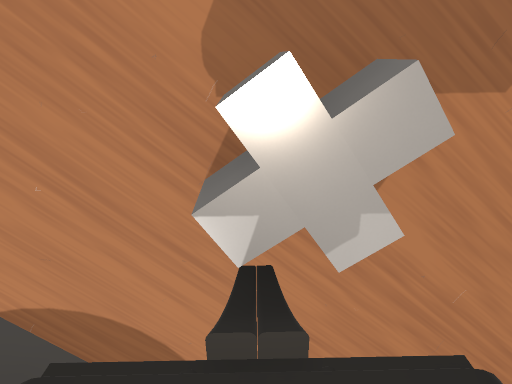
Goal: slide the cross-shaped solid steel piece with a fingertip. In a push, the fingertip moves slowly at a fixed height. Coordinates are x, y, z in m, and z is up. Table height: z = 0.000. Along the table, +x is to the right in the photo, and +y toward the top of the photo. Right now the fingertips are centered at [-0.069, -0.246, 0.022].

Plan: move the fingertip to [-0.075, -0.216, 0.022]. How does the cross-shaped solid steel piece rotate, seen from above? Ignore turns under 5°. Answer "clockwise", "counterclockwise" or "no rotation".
clockwise
